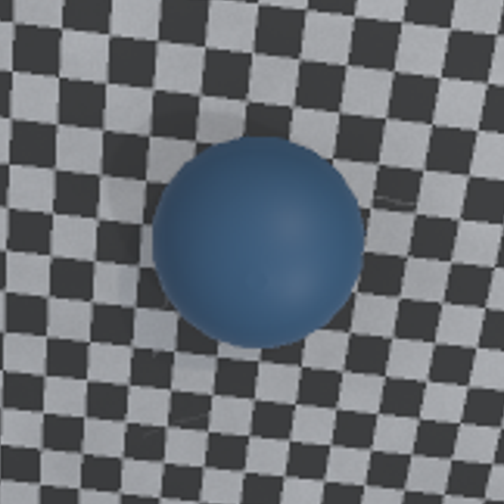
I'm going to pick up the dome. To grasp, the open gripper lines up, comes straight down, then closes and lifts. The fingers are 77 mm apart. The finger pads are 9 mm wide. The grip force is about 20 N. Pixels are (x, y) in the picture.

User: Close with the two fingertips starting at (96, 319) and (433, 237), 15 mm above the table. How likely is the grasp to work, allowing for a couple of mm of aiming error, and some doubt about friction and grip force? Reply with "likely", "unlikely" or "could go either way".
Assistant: could go either way
